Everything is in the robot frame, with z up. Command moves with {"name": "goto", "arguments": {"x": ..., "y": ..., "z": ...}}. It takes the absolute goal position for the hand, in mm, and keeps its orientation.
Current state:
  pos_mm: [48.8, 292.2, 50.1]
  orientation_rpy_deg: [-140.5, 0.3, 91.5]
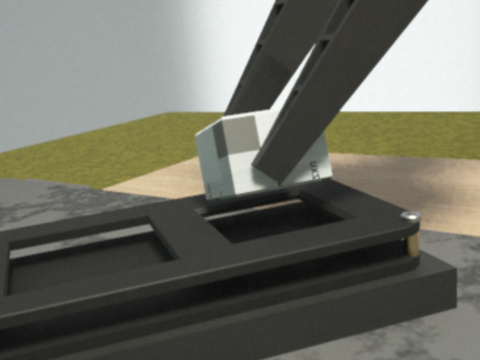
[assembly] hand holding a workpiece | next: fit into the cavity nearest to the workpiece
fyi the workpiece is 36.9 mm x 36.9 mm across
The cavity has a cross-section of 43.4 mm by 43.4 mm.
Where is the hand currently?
[48.8, 292.2, 50.1]
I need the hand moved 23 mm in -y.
{"name": "goto", "arguments": {"x": 48.8, "y": 269.2, "z": 50.1}}
